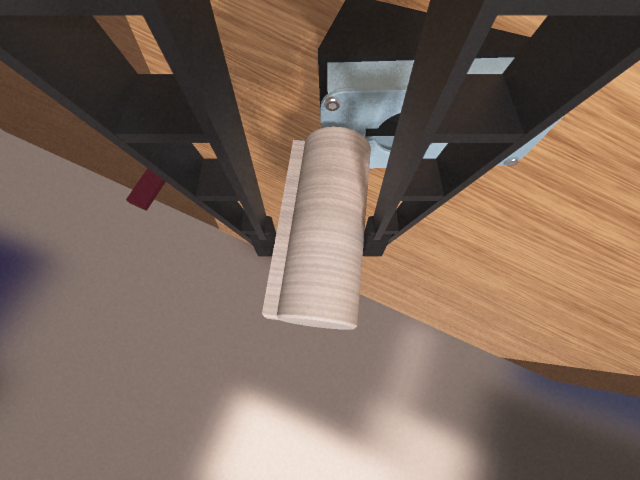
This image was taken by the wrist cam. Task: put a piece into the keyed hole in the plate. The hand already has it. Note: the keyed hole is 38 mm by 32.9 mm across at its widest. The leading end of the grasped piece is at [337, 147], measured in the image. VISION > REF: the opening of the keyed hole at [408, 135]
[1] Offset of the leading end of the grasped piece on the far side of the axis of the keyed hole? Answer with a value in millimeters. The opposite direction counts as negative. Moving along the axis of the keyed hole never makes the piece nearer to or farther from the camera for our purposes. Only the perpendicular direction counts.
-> -11

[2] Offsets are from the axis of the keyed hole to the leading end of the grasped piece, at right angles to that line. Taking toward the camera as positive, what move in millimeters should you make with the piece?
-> -11 mm

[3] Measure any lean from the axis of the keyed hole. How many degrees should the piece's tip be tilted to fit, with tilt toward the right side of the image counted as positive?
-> -7°

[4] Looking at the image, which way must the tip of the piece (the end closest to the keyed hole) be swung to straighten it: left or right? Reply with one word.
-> left

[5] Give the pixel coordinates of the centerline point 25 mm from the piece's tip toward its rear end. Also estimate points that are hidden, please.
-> [331, 194]

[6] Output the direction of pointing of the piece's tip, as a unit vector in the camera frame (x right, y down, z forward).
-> [0.12, -0.93, 0.34]

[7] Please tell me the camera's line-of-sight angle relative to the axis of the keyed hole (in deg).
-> 53

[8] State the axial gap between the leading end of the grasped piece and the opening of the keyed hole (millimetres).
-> 10

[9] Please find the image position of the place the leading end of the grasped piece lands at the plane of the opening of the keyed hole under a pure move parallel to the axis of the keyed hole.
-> [337, 130]
